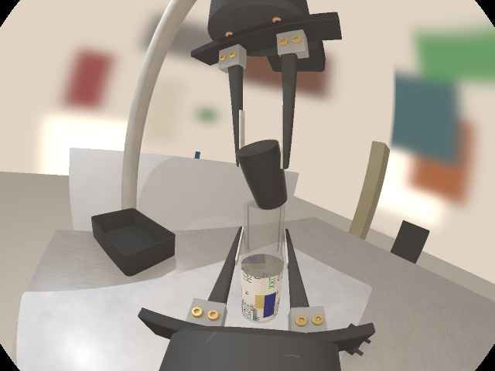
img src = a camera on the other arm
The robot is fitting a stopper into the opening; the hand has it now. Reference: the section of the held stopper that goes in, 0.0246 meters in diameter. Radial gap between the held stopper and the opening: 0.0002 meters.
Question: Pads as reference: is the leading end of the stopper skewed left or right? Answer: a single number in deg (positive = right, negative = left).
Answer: 6

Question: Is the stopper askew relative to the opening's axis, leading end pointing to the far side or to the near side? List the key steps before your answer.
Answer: If it were straight, the stopper would be seen about 76° from end-on
It's seen about 57° from end-on
Its tail end leans 76 - 57 = 19° to the near side, so its leading end points to the far side
Final answer: far side
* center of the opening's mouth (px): (264, 203)
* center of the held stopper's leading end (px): (272, 199)
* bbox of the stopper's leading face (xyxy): [256, 191, 287, 209]
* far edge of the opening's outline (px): (264, 199)
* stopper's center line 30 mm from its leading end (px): (260, 158)
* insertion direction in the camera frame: [0.00, 0.99, 0.17]
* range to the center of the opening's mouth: 13.7 cm
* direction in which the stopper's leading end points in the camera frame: [0.29, 0.85, 0.44]
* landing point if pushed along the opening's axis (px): (271, 209)
